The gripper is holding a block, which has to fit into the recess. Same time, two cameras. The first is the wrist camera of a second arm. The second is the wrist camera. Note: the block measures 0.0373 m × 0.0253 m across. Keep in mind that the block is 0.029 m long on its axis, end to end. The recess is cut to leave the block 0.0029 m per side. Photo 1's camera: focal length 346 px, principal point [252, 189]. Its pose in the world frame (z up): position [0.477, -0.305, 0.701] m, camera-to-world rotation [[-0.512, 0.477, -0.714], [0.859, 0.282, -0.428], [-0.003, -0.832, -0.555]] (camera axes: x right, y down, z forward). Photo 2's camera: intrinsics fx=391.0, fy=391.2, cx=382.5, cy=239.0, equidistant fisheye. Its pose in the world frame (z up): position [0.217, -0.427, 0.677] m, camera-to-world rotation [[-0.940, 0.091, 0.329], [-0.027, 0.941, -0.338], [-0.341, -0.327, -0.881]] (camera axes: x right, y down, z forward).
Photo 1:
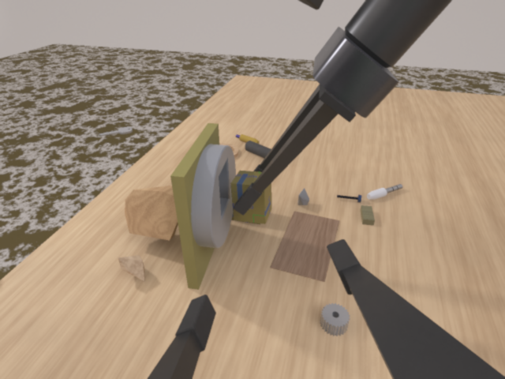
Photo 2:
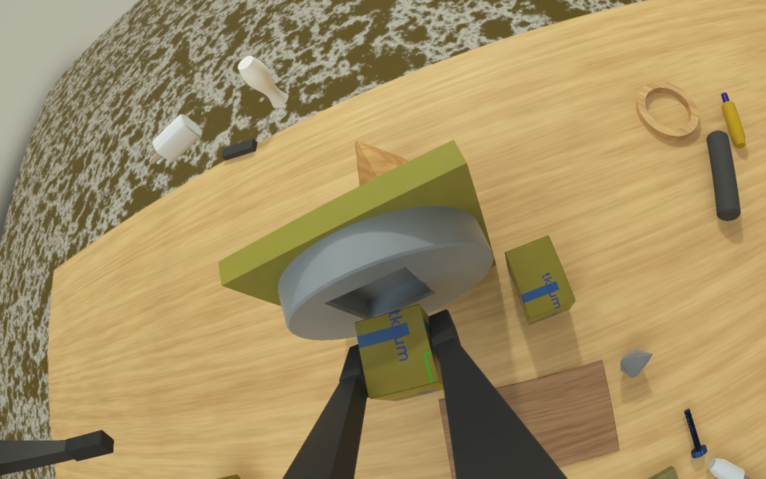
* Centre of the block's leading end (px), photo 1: [236, 195]
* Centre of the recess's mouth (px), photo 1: [224, 188]
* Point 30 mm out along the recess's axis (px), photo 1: [258, 191]
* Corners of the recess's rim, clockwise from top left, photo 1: [227, 158], [229, 198], [221, 218], [218, 177]
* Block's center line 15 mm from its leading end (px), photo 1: [252, 196]
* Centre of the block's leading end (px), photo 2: [398, 323]
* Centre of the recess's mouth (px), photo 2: [385, 298]
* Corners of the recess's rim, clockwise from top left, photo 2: [328, 302], [405, 268], [433, 293], [371, 319]
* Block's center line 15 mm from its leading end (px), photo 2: [407, 358]
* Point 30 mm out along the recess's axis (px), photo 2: [410, 368]
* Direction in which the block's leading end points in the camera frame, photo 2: [-0.20, -0.86, 0.47]
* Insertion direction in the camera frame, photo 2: [-0.31, -0.85, 0.43]
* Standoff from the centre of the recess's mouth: 10.5 mm
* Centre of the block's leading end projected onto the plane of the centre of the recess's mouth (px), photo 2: [390, 300]
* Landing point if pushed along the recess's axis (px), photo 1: [225, 194]
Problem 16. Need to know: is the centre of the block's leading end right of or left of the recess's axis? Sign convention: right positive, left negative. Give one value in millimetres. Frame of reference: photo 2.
1.6
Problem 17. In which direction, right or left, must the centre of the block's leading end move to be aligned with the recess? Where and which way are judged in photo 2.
Left
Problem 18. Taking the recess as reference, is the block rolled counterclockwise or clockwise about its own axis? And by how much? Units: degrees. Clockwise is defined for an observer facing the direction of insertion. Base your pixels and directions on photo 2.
4° clockwise
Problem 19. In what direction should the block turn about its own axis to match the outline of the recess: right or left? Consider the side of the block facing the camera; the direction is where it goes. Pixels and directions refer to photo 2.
Left
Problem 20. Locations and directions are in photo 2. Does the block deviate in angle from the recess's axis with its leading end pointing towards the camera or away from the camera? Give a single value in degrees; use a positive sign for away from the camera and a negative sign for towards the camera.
2
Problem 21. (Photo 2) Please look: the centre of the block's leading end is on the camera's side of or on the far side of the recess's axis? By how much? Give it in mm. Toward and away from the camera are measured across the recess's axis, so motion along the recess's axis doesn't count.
5.6 mm to the far side
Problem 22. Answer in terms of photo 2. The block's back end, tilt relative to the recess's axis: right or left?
Left
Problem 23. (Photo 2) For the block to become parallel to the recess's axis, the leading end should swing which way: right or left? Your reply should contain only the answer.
Left
